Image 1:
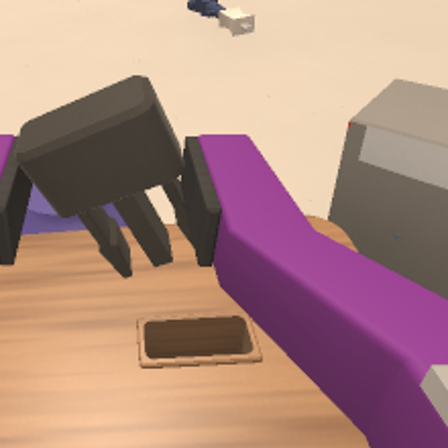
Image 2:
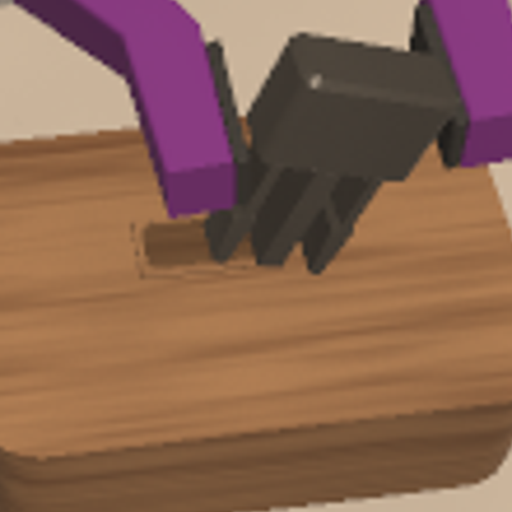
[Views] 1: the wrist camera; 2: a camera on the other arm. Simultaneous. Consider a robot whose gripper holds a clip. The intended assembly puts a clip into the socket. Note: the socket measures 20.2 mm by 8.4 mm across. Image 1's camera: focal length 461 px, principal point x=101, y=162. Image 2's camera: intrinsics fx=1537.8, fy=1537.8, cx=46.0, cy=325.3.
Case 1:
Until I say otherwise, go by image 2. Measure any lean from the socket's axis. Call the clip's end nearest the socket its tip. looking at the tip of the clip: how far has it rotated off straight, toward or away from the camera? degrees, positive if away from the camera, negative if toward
-12°
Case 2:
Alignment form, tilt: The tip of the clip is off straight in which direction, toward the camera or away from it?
The tip is off straight by 12° toward the camera.
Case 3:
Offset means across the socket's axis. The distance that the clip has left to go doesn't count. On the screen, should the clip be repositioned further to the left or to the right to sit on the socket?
It should be repositioned further to the left.
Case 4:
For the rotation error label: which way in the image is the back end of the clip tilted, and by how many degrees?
Right, 17°
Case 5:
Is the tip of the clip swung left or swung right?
It's swung left.
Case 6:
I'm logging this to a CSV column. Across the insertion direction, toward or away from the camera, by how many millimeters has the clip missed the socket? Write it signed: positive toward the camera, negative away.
9.0
